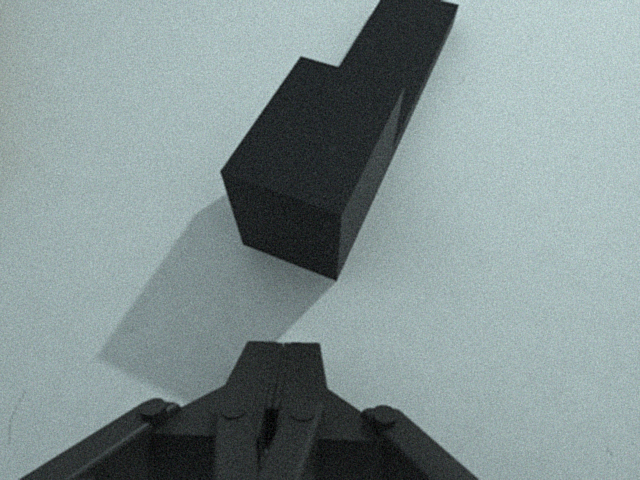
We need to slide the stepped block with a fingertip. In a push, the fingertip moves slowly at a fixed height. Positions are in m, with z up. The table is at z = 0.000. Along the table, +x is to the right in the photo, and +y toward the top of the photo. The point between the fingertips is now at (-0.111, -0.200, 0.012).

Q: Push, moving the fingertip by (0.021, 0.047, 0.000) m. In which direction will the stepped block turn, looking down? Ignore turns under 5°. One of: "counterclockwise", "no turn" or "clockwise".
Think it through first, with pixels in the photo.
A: The push goes from (283, 361) to (360, 205).
In the photo, it goes mostly up.
The center of mass is at (345, 129). Projected to the push's height, it's at (345, 134).
The push's line passes right of the center of mass.
Pushing up, right of the center of mass, turns it counterclockwise.
Answer: counterclockwise
